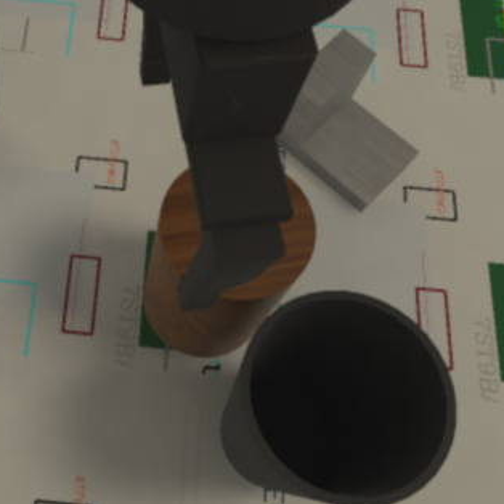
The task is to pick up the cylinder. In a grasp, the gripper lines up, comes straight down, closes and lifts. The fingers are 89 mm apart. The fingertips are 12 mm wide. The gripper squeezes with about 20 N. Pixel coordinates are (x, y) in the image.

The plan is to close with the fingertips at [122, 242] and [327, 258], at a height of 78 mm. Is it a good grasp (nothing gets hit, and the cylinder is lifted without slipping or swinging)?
Yes.
